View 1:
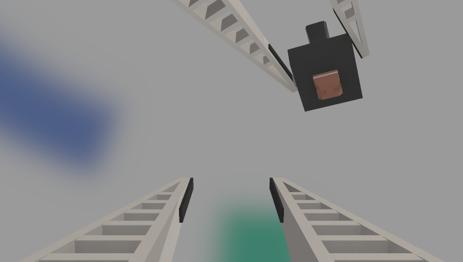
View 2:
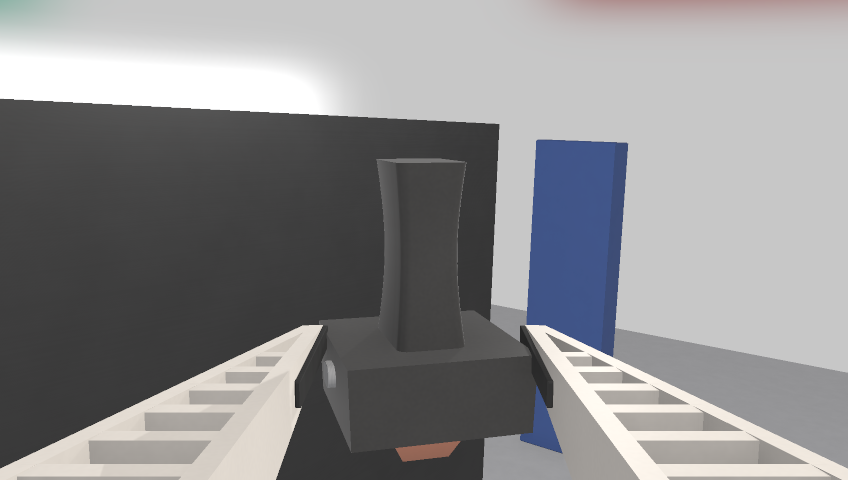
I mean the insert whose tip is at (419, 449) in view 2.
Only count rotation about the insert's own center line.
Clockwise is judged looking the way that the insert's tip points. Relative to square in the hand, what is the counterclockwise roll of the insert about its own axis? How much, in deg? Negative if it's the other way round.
15
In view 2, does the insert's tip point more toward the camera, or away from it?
away
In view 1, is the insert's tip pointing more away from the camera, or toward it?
toward
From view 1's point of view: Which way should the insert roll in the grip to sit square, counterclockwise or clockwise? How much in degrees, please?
counterclockwise, 15°
